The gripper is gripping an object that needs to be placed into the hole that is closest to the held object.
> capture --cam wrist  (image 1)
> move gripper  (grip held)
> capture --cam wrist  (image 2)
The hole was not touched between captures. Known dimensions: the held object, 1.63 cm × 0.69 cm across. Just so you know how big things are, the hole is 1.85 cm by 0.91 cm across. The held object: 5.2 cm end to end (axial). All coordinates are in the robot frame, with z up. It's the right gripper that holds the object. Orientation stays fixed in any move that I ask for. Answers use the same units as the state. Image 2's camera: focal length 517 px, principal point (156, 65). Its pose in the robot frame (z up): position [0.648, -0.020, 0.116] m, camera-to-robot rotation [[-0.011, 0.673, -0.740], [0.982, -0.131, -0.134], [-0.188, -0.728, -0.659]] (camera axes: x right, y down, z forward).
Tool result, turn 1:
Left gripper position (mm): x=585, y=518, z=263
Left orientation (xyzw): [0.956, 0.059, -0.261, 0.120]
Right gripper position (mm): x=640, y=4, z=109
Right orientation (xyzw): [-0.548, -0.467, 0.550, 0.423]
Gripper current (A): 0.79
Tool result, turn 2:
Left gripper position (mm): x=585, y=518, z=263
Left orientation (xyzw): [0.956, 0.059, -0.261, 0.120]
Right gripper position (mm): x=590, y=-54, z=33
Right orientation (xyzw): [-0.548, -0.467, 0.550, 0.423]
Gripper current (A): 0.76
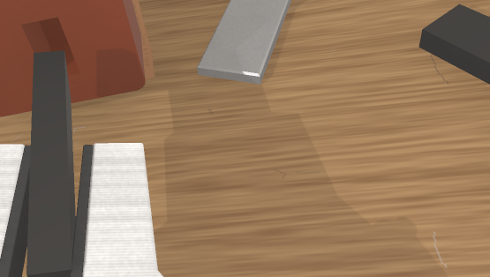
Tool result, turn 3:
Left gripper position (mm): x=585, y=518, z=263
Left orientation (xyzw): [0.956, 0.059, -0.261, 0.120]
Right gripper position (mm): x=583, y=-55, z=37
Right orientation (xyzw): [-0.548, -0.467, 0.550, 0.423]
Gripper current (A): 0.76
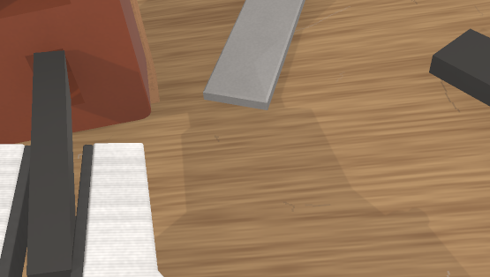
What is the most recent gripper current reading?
0.76 A
